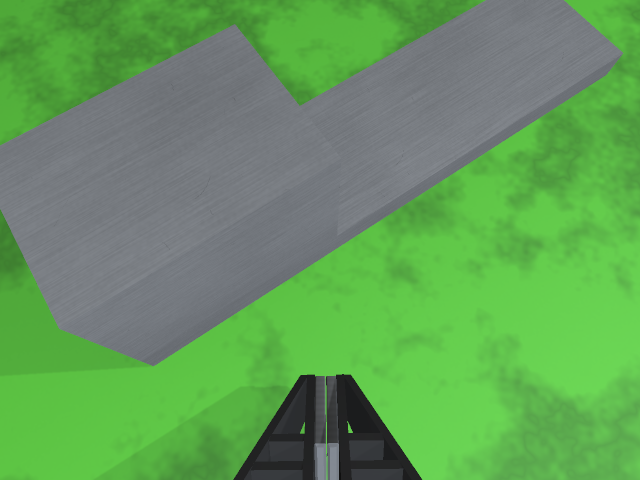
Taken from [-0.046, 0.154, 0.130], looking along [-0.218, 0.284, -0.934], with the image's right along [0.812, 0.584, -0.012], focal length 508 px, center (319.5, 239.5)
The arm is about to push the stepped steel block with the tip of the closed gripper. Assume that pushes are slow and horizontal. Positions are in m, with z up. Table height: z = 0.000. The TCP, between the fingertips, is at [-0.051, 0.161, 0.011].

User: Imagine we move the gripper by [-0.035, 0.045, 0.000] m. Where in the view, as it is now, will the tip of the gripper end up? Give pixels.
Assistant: [317, 169]

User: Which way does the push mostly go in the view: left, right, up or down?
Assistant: up

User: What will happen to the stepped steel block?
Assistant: It slides, and turns counterclockwise by about 20° (seen from above).
